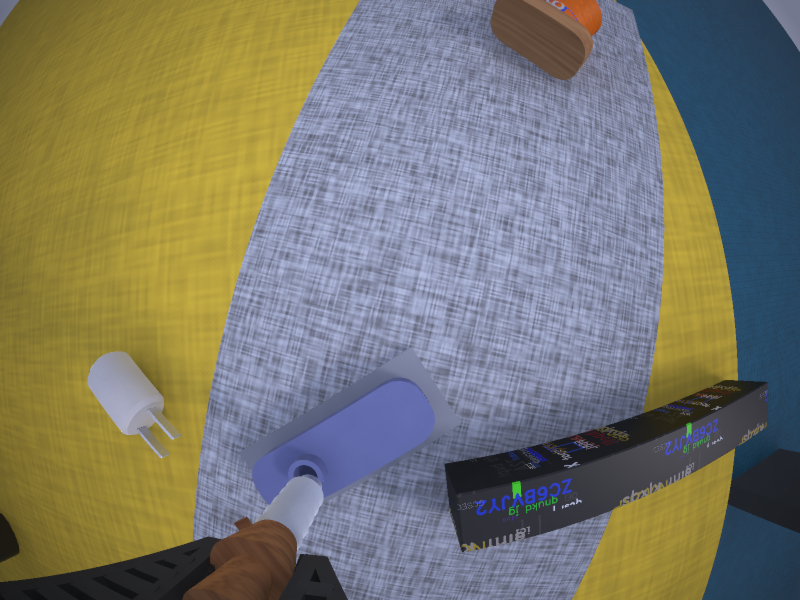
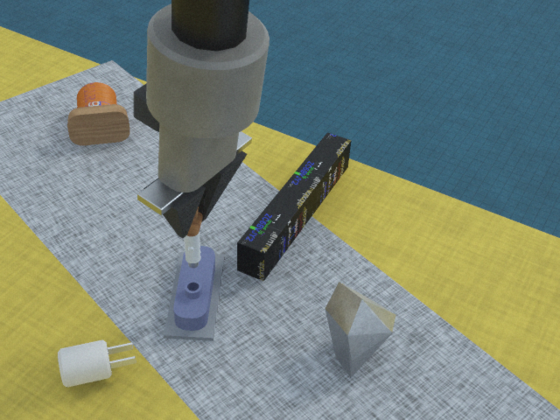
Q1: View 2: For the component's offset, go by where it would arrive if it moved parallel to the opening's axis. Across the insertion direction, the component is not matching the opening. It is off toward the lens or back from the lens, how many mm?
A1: Back from the lens, 7.0 mm.
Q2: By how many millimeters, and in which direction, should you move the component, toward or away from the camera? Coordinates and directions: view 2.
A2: 7.0 mm toward the camera
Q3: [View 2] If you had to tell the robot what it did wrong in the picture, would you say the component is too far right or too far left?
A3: I'd say it's too far right.
